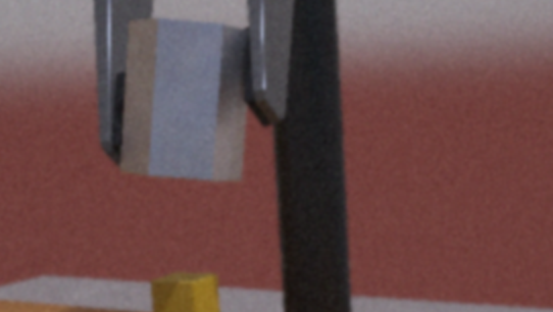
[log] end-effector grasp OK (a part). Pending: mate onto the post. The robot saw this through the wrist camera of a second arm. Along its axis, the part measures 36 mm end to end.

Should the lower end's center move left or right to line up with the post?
left
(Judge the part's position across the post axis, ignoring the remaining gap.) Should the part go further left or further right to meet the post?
left
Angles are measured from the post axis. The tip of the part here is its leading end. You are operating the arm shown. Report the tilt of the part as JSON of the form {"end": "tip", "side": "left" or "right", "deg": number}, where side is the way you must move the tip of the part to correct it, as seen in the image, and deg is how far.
{"end": "tip", "side": "right", "deg": 8}
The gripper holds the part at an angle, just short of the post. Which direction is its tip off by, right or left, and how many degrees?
Left, 8 degrees
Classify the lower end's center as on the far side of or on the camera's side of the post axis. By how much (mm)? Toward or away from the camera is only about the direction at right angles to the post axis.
Can't tell exactly from this view: probably between 12.0 mm to the camera's side and 1.0 mm to the far side. A closer look or another angle would help.
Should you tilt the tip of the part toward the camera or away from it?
away
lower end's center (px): x=181, y=176
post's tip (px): x=184, y=277
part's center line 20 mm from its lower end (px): x=186, y=93
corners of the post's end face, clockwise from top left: x=148, y=281, x=175, y=272, x=219, y=273, x=193, y=283
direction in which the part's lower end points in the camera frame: [-0.08, 0.99, 0.13]
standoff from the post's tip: 25.2 mm
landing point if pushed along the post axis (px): x=188, y=278
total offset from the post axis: 2.1 mm
